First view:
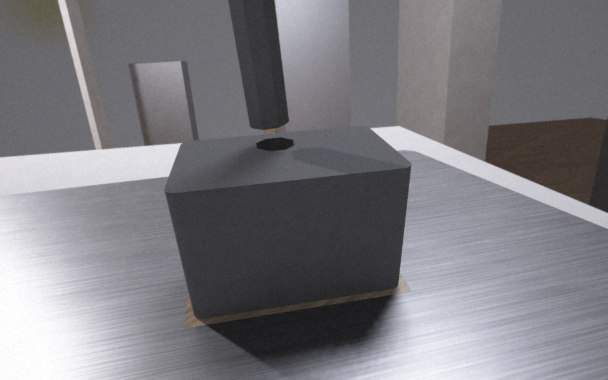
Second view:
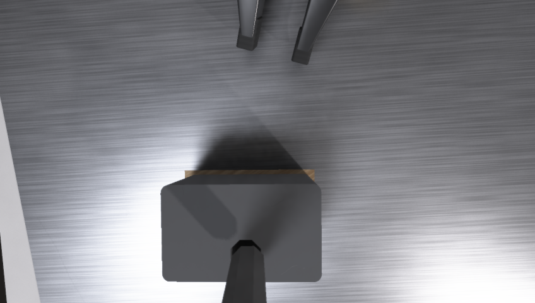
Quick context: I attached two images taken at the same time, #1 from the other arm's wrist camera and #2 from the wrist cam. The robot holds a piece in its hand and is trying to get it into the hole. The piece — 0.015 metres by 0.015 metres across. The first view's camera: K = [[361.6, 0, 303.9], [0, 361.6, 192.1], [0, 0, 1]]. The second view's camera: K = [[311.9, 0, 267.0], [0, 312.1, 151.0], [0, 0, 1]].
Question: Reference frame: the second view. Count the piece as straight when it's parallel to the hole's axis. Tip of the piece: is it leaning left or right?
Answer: Left.
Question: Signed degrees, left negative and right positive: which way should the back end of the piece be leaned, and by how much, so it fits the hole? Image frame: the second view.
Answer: -4°
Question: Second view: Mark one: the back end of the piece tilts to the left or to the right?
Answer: right
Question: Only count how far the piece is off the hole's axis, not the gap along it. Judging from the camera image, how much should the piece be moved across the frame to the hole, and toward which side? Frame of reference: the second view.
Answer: 1.8 mm toward the left
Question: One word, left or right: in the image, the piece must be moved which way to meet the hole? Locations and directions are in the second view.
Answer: left
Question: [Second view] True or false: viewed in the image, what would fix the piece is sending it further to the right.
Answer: False
